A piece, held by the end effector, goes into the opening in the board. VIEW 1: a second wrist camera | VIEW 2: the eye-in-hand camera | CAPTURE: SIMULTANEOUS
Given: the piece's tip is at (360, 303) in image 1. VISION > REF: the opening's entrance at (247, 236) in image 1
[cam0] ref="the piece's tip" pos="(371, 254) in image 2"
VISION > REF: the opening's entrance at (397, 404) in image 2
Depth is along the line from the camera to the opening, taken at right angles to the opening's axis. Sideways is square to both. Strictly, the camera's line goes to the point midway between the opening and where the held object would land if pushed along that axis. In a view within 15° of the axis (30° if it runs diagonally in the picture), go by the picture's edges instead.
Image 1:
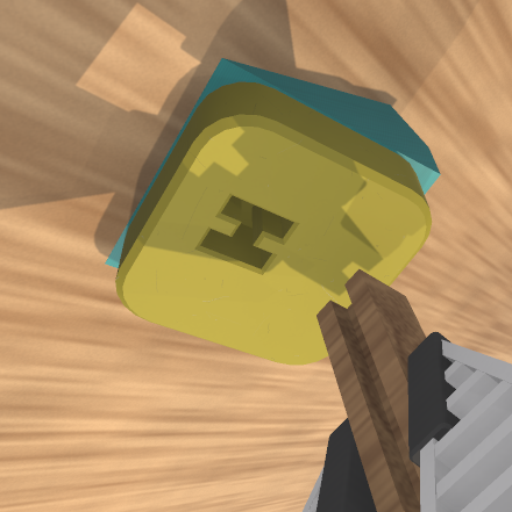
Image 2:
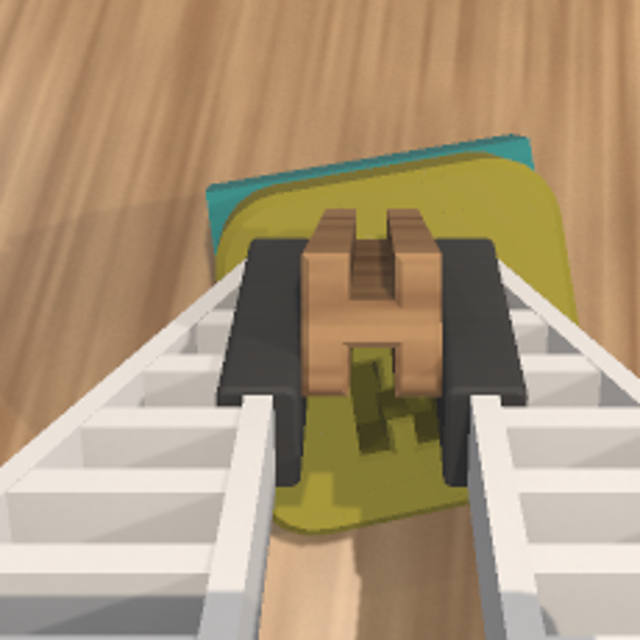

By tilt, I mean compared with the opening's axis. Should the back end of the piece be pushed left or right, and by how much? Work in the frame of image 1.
Left, 6°
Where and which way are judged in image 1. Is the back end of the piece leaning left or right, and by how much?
Right, 6°
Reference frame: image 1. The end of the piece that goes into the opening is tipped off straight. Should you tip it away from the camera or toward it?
toward
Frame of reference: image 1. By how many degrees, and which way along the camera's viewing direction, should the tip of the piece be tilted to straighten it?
3° toward the camera
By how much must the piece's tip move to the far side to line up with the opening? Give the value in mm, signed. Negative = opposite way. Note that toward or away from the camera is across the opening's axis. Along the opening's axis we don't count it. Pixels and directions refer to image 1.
-15
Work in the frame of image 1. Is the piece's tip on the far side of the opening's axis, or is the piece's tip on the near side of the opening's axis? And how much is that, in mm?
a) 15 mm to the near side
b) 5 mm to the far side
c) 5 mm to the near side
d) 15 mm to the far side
d
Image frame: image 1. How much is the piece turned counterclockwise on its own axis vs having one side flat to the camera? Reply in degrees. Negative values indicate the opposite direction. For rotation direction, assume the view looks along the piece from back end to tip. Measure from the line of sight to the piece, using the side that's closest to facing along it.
+31
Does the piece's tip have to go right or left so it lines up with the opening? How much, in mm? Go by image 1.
Left, 23 mm
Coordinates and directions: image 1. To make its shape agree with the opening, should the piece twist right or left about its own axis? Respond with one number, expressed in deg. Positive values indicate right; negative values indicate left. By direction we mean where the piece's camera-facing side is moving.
-9
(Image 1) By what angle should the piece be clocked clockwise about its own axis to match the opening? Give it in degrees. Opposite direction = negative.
-9
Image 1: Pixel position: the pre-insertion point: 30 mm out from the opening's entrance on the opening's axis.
(248, 334)
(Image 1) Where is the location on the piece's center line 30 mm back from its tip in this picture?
(400, 401)
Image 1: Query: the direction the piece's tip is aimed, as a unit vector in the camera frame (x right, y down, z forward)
[-0.29, -0.53, 0.79]
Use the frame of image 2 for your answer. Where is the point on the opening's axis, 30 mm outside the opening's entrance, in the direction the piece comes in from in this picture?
(428, 475)
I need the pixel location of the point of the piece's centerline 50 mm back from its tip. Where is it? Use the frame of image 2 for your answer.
(371, 316)
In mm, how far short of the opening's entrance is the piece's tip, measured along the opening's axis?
10 mm
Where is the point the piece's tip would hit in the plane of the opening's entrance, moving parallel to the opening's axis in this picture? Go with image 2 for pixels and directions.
(365, 244)
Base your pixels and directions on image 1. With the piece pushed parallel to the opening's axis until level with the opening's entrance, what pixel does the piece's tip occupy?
(355, 274)
